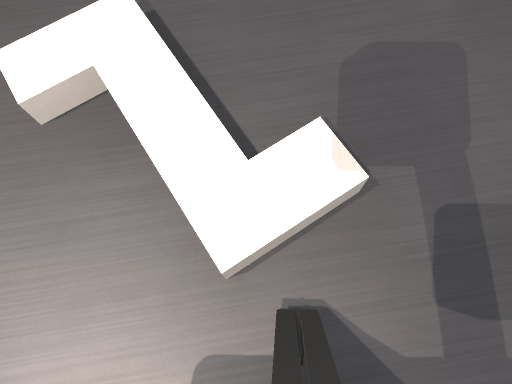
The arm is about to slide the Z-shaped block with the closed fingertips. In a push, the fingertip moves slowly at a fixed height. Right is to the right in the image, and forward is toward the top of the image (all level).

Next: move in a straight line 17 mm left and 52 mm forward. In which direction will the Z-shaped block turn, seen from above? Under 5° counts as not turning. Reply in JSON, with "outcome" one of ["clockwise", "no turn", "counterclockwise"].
{"outcome": "counterclockwise"}
